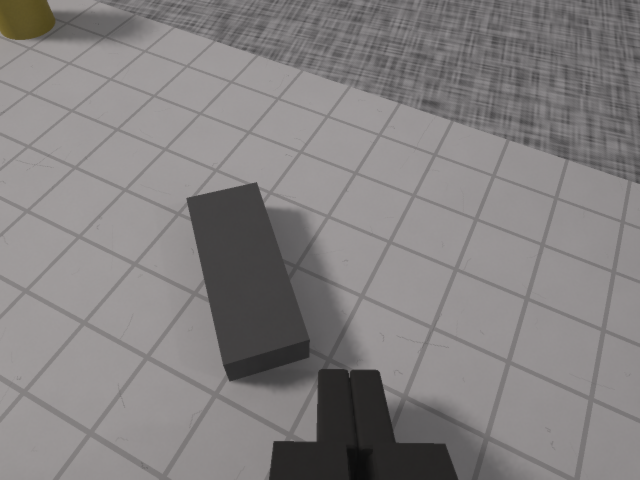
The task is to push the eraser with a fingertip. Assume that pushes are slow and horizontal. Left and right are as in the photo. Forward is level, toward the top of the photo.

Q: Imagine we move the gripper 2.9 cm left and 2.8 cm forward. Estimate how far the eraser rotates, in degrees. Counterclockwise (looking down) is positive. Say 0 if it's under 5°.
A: -17
